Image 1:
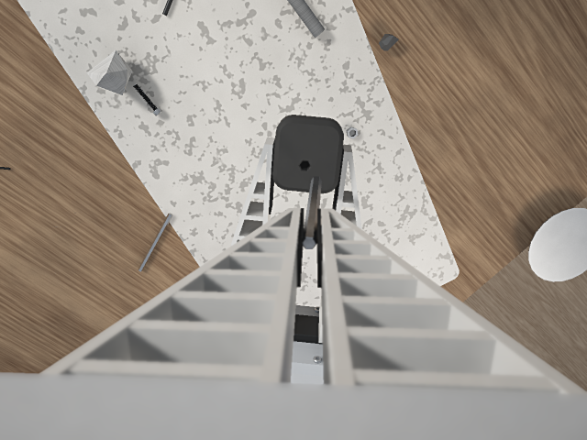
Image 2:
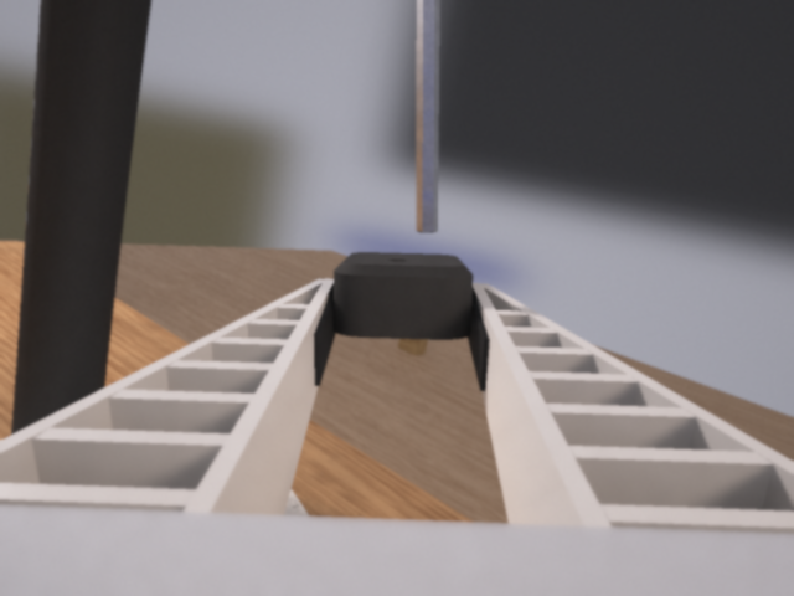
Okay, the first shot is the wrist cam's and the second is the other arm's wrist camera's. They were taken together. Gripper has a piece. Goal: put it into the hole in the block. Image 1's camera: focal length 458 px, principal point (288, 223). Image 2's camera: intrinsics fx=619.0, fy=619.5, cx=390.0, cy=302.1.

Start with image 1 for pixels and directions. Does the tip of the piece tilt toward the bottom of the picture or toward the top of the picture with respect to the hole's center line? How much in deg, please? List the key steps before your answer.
Tip at (316, 180)
50 mm back along its center line: (311, 220)
If it were straight, that would be at (317, 213)
The difference has a component of 7.7 px toward the bottom of the picture
At about 2.67 px/mm, that's 7.7 / 2.67 = 2.9 mm
Its rear end leans asin(2.9 / 50) = 3° that way, so its tip points toward the top of the picture
Final answer: 3 degrees up
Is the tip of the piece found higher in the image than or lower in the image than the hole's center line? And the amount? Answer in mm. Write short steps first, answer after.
Tip at (316, 180), hole at (304, 165)
Gap along the axis ≈ 7.1 mm
Pushed straight in, it lands at (316, 177)
Its miss has a component of 11.3 px toward the bottom of the picture
Scale that way ≈ 2.09 px/mm
Offset = 11.3 / 2.09 = 5.4 mm
Final answer: 5.4 mm lower
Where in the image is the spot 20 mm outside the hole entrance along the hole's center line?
(304, 175)
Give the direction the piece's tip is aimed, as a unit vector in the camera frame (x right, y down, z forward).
[0.09, -0.37, 0.92]
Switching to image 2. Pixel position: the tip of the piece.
(427, 232)
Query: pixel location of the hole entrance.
(400, 260)
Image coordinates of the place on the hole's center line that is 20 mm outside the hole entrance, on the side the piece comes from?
(402, 174)
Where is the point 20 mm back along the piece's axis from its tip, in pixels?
(427, 140)
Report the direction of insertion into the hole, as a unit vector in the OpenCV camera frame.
[-0.03, 0.99, 0.17]
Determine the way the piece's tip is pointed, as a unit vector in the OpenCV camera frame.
[0.01, 0.97, 0.23]
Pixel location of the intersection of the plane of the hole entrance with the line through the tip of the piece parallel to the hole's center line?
(425, 263)
